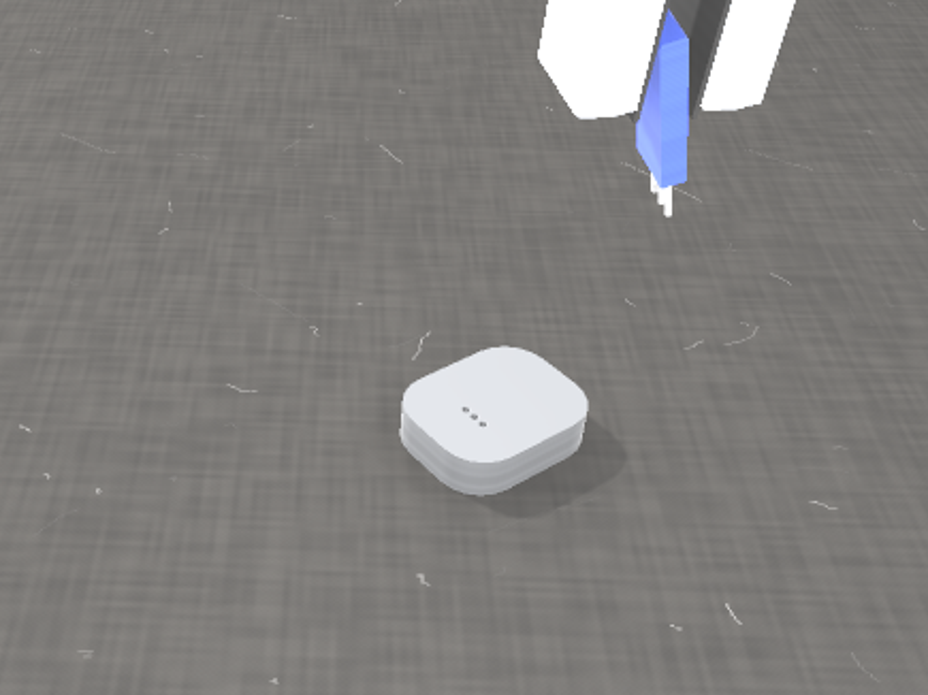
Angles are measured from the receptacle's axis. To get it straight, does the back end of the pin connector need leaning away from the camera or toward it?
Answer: Away from the camera
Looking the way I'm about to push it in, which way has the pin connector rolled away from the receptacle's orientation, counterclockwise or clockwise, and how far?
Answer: Clockwise, 24.0°.
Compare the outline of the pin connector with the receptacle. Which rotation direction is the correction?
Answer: Counterclockwise
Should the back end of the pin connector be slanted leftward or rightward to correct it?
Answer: It should be slanted rightward.
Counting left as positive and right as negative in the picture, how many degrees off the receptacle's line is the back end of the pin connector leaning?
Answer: 9.7°
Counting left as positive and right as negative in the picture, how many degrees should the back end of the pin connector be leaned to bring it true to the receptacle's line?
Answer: -9.7°
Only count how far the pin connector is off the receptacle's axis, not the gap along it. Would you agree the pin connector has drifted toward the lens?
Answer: Yes
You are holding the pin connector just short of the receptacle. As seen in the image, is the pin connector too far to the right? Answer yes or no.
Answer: Yes
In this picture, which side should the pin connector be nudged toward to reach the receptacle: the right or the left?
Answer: It should be nudged toward the left.
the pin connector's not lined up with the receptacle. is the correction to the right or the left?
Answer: to the left
